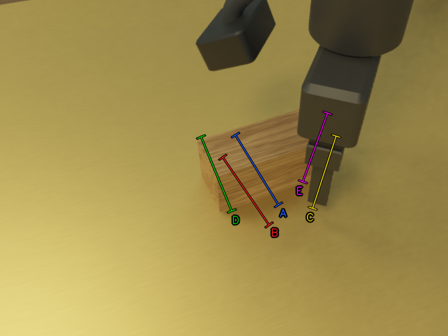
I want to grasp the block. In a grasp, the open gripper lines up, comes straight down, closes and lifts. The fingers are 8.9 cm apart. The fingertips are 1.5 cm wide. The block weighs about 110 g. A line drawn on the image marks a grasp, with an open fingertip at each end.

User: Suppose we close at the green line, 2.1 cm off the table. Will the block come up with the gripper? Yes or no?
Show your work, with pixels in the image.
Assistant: Open fingertips: [201, 136] and [231, 210]
Way in: clear.
The fingers overlap it by 2.4 cm from their tips.
Width at the pads: 4.4 cm
Once gripped, the pads press on it head-on.
Weight: about 110 g
Center of mass: [261, 159], 4.3 cm horizontally from the middle of where it's gripped
The pads can hold that.
Answer: Yes
